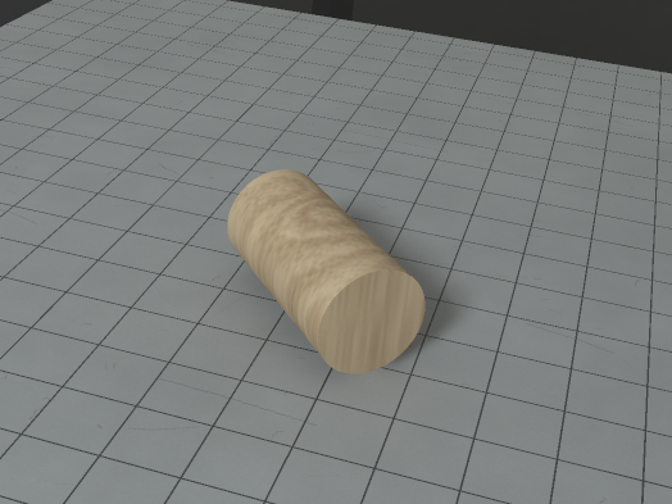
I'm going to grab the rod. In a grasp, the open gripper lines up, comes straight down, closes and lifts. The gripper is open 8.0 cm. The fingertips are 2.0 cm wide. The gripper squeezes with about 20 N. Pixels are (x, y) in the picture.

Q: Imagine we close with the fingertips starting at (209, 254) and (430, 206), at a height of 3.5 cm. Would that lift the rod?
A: No.
